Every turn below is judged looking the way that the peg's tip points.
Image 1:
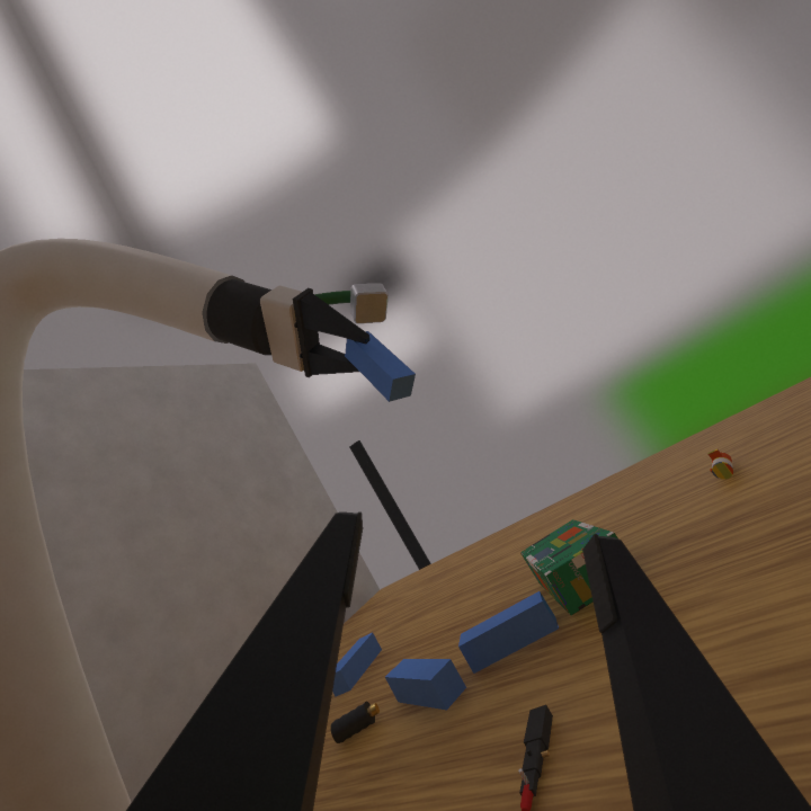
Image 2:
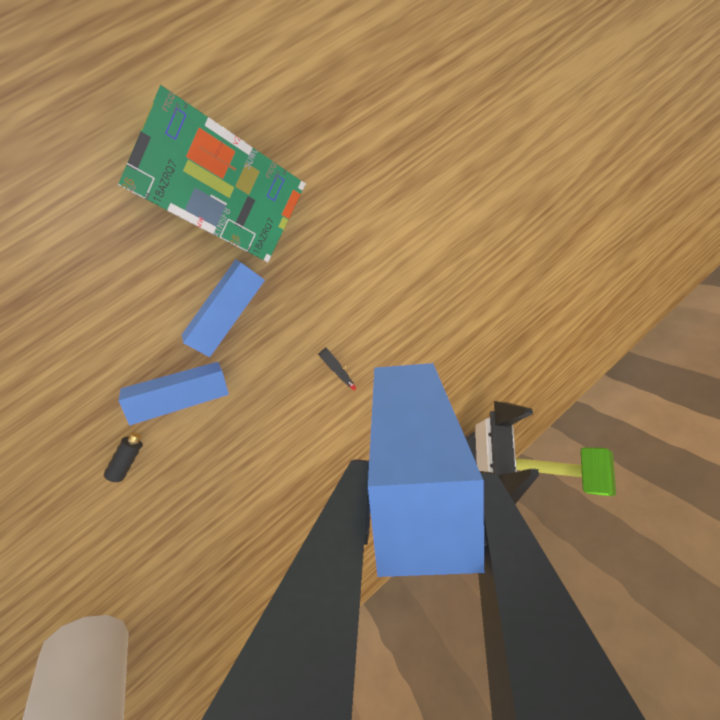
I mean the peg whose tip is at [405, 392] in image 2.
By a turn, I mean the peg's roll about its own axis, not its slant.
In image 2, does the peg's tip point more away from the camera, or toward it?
away

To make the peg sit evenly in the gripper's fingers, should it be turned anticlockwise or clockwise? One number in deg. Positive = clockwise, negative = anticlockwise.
+10
